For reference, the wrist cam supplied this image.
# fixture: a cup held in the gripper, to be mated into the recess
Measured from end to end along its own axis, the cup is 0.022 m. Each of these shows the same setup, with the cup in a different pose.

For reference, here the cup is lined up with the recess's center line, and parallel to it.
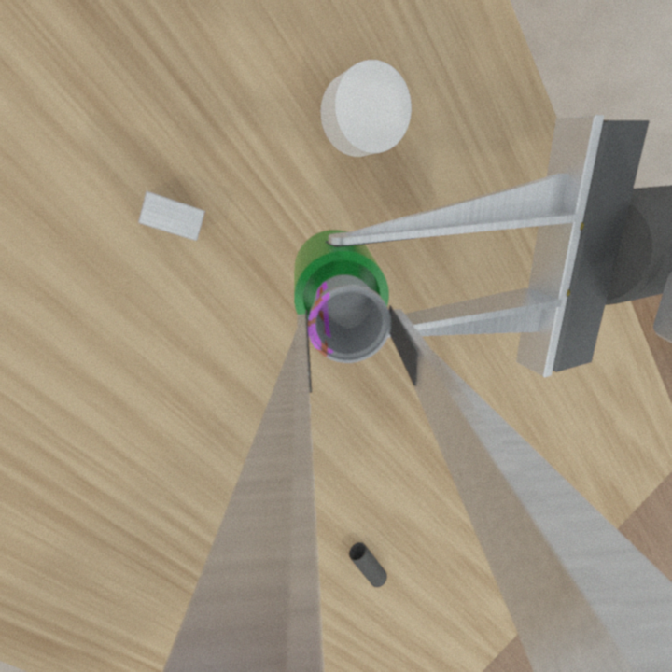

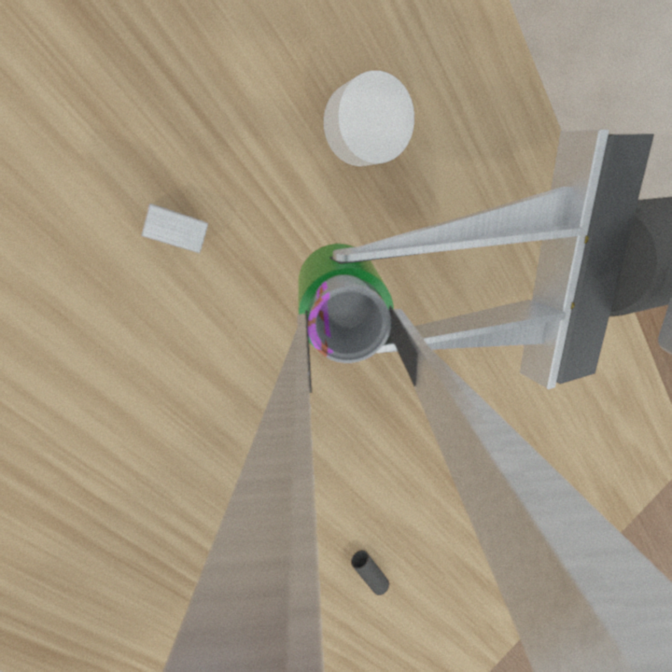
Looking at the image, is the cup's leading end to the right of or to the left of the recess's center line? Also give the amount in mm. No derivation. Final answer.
0.0 mm
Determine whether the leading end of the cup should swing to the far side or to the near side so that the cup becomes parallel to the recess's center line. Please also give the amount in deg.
0.0 deg
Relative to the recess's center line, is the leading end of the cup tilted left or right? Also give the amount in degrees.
0.0 deg
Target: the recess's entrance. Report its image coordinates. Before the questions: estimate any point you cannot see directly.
(346,314)
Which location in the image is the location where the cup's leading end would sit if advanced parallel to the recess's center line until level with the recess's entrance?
(342,301)

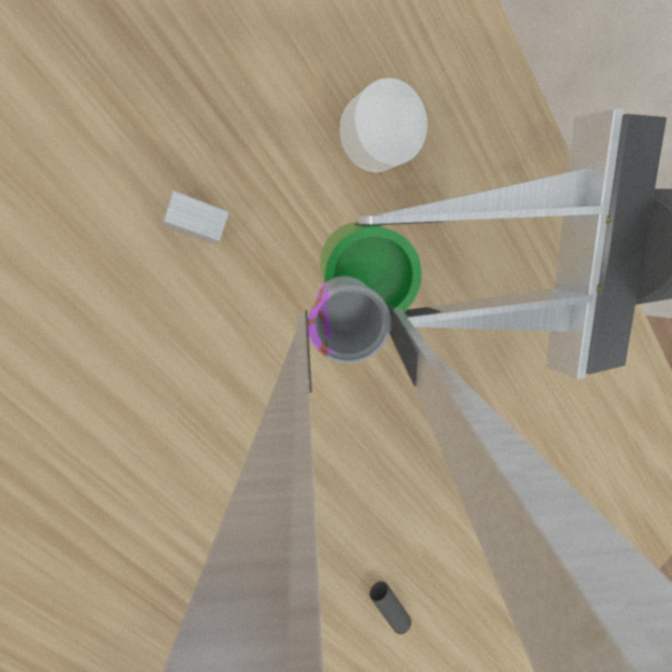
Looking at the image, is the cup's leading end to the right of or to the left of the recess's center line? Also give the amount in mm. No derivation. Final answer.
11.9 mm left
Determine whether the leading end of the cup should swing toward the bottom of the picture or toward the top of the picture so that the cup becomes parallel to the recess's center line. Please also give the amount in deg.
5.3 deg down
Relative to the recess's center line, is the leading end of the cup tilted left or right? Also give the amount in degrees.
0.2 deg left
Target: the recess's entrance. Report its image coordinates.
(373,277)
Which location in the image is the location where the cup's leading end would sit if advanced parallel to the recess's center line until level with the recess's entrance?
(342,303)

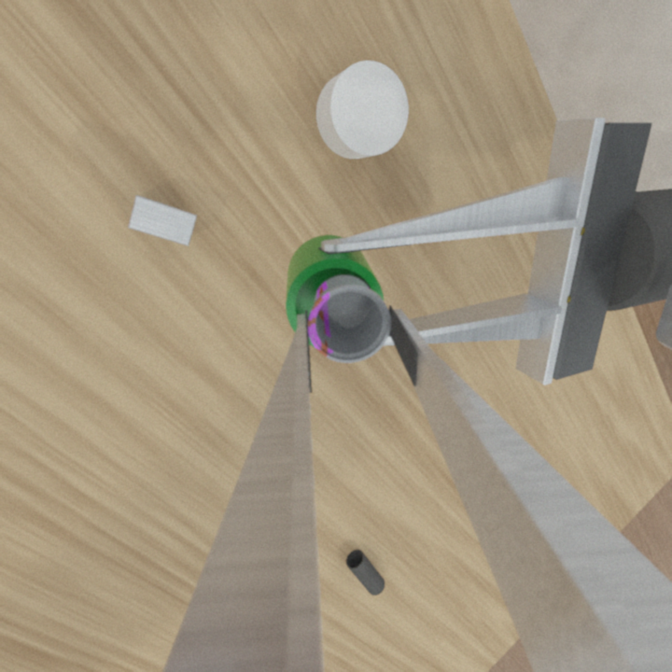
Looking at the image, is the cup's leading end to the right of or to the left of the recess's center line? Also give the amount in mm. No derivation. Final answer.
3.3 mm right
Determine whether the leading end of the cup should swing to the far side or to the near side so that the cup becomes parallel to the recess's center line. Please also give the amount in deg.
0.0 deg
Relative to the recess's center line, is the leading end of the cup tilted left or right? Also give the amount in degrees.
0.0 deg
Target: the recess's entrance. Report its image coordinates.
(335,306)
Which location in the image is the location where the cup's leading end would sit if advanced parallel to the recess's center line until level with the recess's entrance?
(343,303)

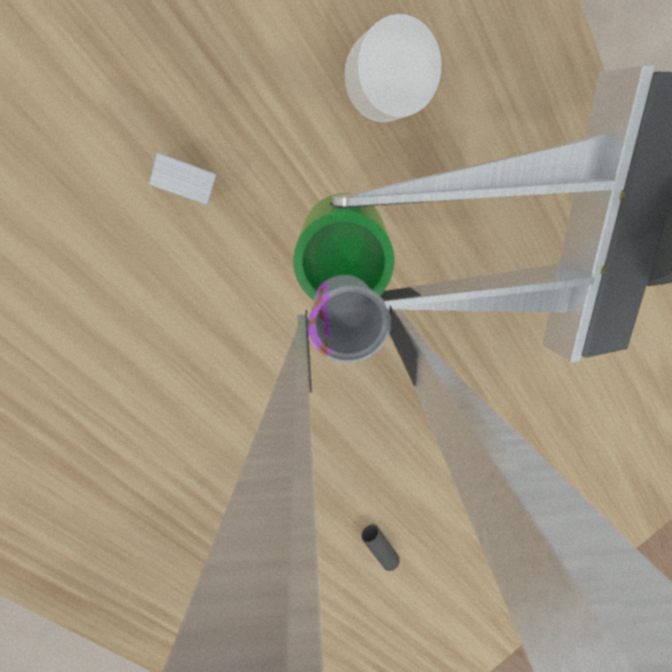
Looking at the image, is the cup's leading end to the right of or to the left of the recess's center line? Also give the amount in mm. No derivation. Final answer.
0.1 mm left
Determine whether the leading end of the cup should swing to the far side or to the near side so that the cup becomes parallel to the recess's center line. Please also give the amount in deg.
1.9 deg to the near side
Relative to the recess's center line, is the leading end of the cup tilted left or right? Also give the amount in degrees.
5.6 deg left
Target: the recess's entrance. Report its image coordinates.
(343,263)
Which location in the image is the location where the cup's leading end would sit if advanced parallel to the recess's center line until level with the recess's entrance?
(343,301)

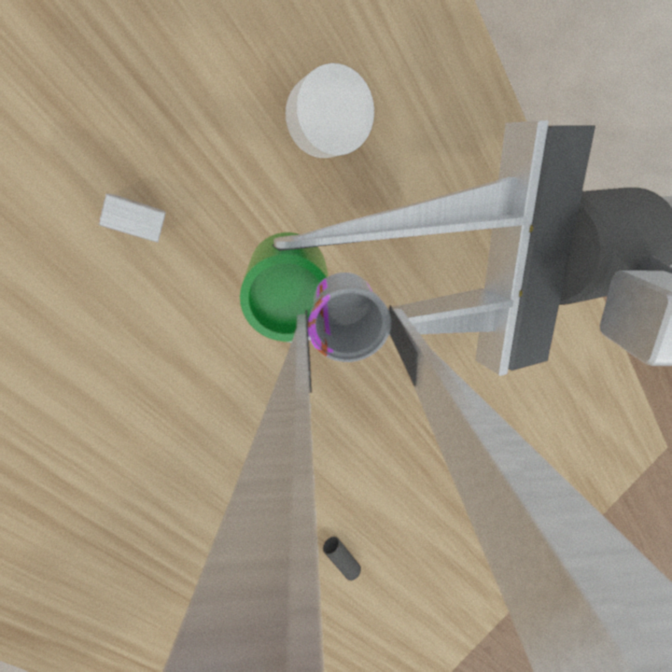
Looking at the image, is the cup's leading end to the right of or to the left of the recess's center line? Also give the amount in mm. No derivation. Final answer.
22.2 mm right
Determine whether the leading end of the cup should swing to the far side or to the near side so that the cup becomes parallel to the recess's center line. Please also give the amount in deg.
4.0 deg to the far side
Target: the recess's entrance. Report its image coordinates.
(286,300)
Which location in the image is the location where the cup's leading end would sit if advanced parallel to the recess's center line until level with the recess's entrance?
(340,289)

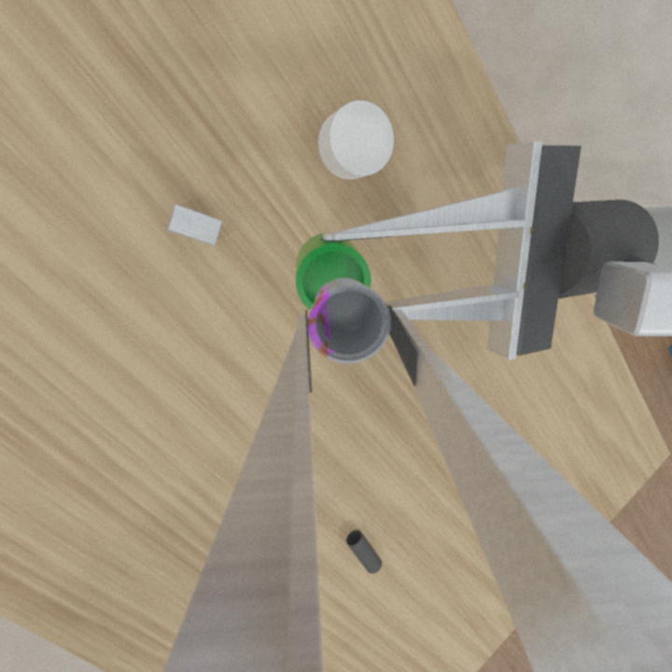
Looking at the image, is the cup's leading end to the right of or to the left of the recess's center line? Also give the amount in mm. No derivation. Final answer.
0.1 mm left
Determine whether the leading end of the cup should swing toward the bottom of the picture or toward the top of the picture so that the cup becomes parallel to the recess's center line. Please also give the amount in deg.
0.1 deg up
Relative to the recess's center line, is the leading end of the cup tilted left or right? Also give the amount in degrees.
0.2 deg right
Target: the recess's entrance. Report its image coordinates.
(333,282)
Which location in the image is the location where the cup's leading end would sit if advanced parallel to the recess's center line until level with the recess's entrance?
(333,276)
